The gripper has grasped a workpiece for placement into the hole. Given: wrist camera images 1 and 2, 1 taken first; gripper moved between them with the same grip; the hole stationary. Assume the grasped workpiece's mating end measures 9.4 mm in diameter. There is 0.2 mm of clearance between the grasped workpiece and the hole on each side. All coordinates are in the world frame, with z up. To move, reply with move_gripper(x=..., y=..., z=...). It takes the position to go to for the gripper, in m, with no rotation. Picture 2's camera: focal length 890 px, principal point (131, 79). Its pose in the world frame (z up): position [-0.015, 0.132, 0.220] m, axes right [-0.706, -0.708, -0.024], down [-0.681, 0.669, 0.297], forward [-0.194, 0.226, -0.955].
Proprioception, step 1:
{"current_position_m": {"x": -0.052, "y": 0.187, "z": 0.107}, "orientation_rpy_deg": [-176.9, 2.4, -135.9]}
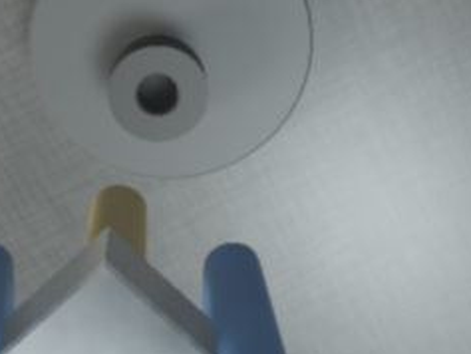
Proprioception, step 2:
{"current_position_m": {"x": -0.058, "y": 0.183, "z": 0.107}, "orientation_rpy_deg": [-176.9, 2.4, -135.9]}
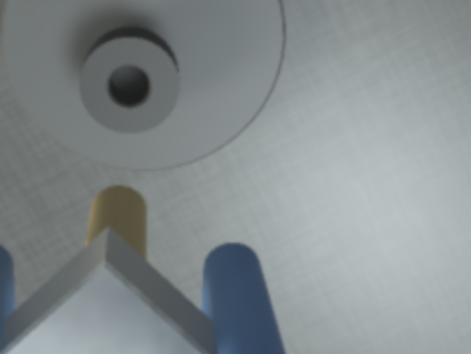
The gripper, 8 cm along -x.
move_gripper(x=-0.138, y=0.183, z=0.107)

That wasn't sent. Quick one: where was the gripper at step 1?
{"x": -0.052, "y": 0.187, "z": 0.107}

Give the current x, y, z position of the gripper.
{"x": -0.058, "y": 0.183, "z": 0.107}

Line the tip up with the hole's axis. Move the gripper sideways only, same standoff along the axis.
move_gripper(x=-0.058, y=0.183, z=0.107)
